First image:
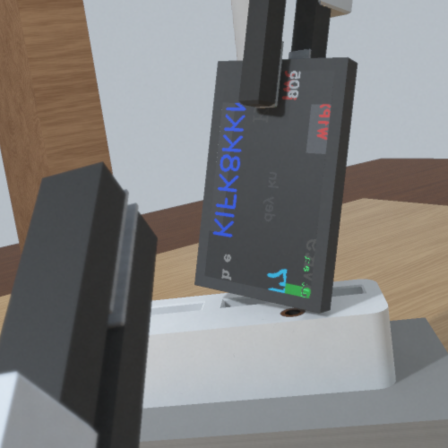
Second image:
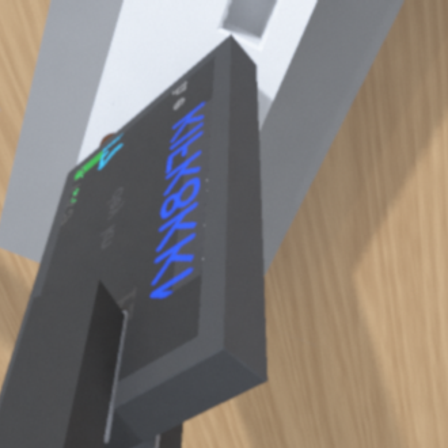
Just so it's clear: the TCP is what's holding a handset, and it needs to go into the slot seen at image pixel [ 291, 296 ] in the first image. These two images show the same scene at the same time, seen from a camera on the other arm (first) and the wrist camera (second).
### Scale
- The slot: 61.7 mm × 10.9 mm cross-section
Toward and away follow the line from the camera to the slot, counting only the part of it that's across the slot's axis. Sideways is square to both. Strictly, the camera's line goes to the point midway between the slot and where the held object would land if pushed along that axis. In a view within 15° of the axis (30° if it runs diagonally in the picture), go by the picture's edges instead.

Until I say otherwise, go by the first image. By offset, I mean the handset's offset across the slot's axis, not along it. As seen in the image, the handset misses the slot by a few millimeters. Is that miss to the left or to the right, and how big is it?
To the left, 14.2 mm

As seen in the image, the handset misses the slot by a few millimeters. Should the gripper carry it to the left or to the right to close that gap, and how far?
To the right, 14.2 mm

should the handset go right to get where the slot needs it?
yes

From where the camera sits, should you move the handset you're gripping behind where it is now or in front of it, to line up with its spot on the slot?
Behind

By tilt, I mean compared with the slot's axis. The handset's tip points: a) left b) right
a

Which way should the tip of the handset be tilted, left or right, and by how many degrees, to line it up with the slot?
Right, 14 degrees

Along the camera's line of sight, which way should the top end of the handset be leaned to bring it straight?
Toward the camera

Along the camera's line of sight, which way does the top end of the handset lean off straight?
Away from the camera
